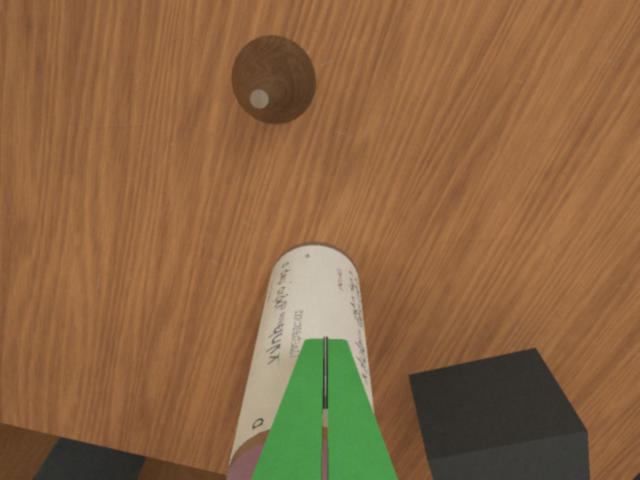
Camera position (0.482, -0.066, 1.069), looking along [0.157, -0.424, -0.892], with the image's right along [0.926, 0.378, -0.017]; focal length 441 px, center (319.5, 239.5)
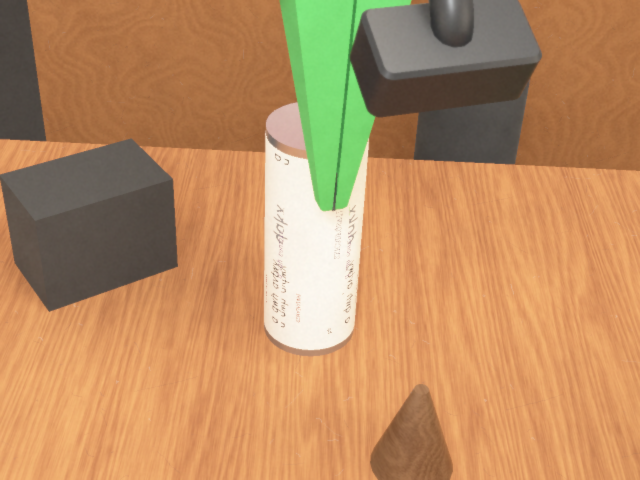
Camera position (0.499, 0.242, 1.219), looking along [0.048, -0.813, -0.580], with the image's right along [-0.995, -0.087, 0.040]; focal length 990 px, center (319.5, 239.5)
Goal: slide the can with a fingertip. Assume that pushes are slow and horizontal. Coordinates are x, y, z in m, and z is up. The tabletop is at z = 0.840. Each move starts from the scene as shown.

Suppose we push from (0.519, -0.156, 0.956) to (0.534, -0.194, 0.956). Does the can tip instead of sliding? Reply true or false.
true

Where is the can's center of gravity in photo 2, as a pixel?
(313, 232)

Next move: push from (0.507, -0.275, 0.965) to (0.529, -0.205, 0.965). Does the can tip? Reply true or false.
true
